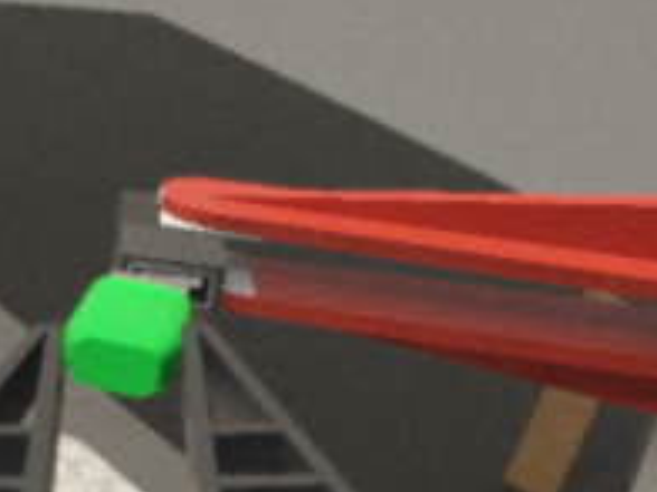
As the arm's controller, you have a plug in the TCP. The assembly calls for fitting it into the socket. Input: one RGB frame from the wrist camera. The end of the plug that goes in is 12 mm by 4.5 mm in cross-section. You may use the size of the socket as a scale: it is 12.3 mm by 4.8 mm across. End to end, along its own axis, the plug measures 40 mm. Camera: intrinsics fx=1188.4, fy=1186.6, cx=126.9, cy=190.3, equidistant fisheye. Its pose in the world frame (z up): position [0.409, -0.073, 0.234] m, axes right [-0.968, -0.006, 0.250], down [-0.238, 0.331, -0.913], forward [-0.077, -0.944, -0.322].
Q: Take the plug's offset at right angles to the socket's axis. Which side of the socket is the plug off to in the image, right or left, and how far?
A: Left, 3.3 mm
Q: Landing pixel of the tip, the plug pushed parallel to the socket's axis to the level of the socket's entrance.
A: [148, 283]
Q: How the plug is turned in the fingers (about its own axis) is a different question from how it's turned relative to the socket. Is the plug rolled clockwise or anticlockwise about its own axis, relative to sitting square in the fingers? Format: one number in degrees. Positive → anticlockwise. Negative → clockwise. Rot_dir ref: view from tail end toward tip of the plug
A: -10.5
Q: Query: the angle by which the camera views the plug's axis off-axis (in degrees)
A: 14.6°
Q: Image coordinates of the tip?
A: [148, 291]
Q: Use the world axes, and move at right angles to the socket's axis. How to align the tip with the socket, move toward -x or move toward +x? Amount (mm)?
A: -x, 3.3 mm
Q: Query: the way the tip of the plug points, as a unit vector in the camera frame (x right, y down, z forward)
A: [0.12, -0.15, 0.98]
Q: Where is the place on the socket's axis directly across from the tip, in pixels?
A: [170, 293]
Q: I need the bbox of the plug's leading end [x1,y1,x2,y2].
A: [107, 269, 190, 312]
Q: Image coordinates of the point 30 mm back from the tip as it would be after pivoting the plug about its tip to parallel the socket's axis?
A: [153, 378]
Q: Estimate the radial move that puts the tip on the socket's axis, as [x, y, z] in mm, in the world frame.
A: [-3.3, 0.0, 0.5]
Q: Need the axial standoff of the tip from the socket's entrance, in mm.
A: 3.0 mm
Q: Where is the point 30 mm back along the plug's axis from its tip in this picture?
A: [124, 344]
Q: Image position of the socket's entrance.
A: [169, 285]
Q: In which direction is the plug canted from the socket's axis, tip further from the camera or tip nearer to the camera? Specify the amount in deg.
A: Further, 9.3°
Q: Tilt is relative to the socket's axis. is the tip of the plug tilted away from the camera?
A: yes
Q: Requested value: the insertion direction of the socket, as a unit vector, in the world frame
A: [0.00, -1.00, -0.04]
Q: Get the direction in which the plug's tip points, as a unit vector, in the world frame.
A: [-0.16, -0.98, -0.15]
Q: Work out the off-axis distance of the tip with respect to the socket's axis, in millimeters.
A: 3.3 mm
